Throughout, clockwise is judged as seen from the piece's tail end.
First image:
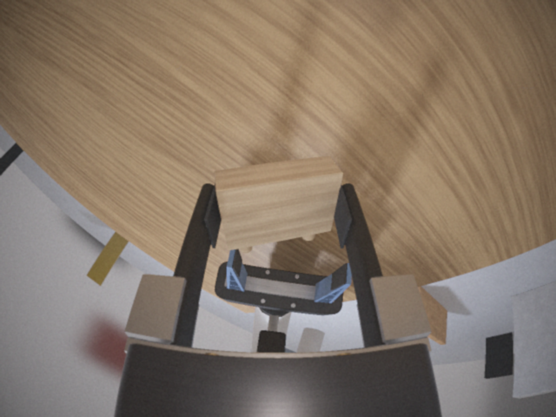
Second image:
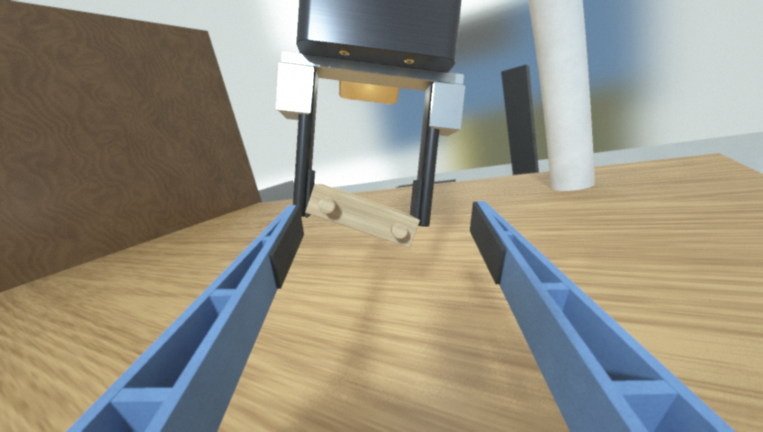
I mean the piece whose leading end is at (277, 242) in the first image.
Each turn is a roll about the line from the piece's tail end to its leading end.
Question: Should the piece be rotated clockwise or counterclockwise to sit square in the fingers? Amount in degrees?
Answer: 14 deg clockwise
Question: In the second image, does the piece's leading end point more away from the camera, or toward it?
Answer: Toward
